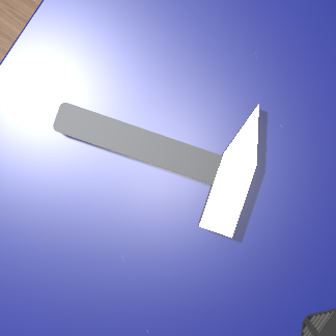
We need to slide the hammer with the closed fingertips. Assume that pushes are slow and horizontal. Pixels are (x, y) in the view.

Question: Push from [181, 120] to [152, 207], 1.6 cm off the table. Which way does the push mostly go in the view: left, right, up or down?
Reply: down

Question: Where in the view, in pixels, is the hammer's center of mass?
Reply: [224, 177]

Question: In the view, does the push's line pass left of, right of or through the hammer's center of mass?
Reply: Left of it

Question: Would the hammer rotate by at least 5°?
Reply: Yes.
